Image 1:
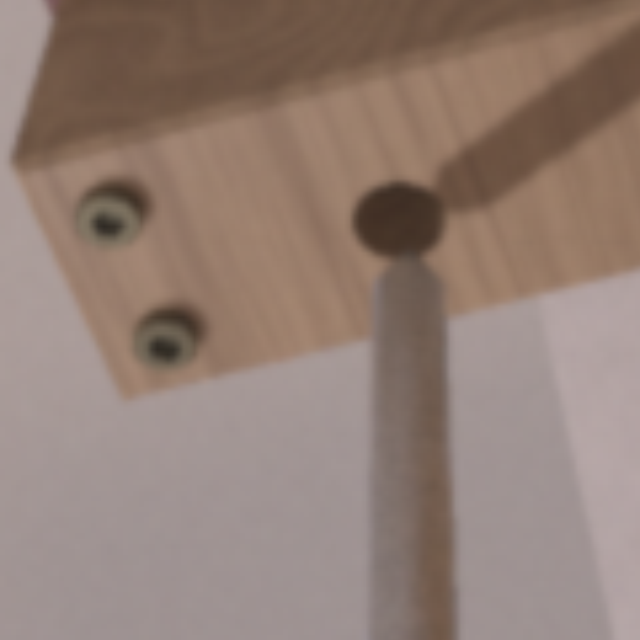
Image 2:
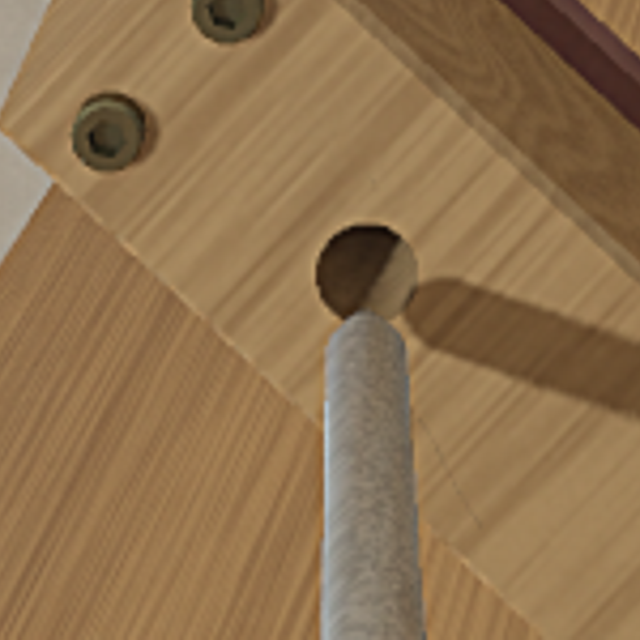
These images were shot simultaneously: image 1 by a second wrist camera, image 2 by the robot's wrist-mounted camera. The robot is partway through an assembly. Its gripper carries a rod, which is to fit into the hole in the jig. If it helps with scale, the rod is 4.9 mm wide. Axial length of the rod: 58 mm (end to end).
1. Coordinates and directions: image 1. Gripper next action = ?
It's lined up and straight, so slide it straight in.
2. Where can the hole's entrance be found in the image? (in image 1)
(399, 221)
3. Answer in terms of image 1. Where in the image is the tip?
(408, 262)
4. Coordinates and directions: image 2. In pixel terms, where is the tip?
(365, 323)
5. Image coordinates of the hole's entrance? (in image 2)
(367, 274)
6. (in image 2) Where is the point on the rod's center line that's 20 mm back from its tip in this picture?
(372, 599)
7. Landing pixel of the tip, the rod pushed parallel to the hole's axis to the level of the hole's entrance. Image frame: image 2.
(364, 286)
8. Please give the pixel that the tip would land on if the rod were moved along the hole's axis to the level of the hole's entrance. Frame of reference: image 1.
(408, 227)
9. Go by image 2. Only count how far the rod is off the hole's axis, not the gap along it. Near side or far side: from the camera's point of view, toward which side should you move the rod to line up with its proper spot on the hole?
Near side
